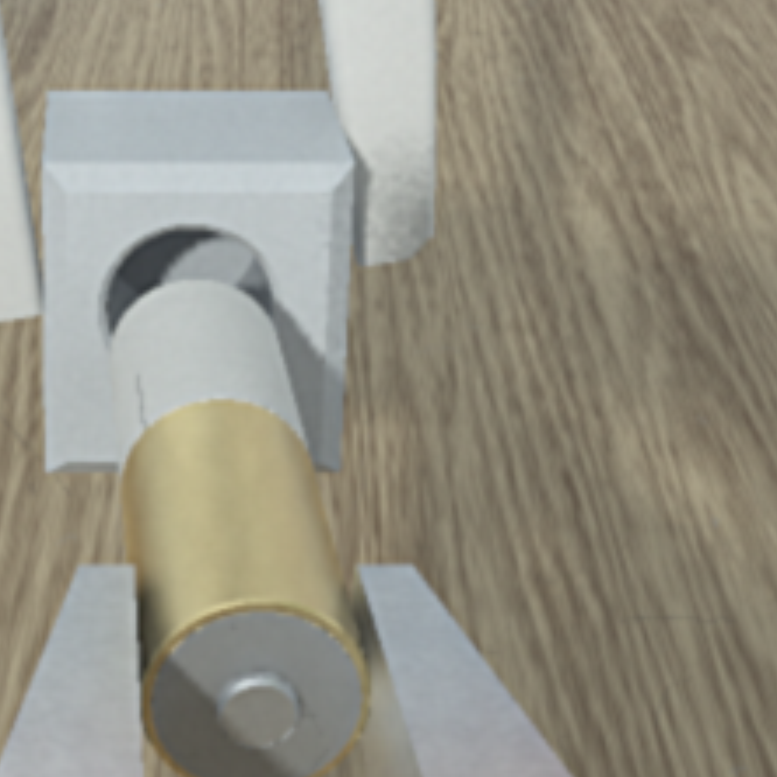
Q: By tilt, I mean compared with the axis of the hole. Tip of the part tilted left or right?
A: Left
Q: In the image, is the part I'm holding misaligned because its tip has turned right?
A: No
